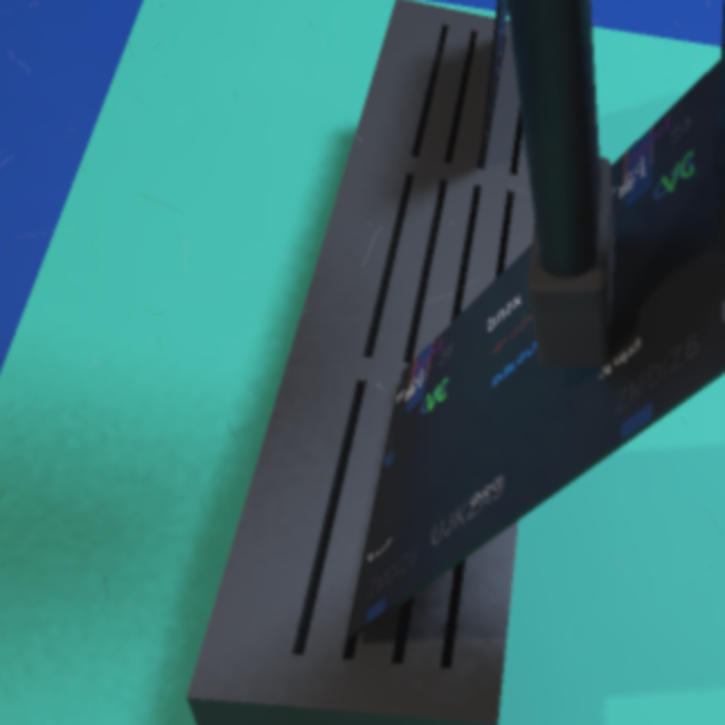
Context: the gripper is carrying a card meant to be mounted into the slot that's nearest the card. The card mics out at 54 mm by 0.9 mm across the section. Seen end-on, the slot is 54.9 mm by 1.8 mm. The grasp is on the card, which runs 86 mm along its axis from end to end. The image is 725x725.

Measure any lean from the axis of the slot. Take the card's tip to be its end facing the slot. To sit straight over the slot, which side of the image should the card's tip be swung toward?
Right
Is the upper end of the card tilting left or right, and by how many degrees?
Right, 28 degrees
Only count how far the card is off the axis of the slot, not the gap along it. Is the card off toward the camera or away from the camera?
away from the camera
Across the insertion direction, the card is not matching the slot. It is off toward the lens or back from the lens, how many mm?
Back from the lens, 1.9 mm.
